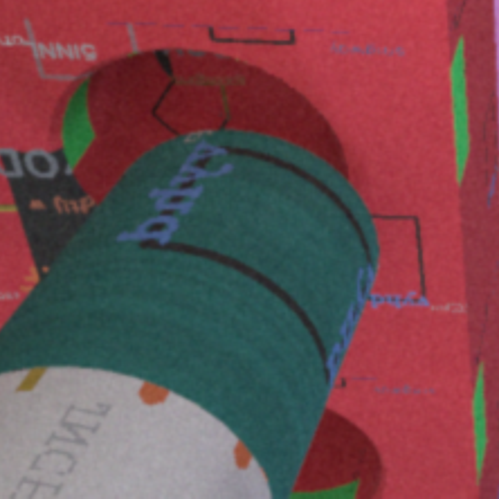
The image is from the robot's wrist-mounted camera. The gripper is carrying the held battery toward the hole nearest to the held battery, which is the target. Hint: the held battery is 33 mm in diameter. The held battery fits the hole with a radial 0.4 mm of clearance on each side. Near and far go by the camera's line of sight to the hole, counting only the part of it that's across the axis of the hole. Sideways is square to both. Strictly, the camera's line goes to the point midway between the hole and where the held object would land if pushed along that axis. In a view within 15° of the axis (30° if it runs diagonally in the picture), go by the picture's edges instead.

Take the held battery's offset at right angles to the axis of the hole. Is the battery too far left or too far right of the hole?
right
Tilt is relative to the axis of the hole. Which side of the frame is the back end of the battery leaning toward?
Left
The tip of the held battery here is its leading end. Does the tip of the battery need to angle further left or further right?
Further left
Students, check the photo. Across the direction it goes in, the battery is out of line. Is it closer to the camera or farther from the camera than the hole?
Farther
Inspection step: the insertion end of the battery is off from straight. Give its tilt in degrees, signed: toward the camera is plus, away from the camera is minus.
-6°
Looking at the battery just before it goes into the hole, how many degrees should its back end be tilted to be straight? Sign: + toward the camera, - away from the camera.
-6°
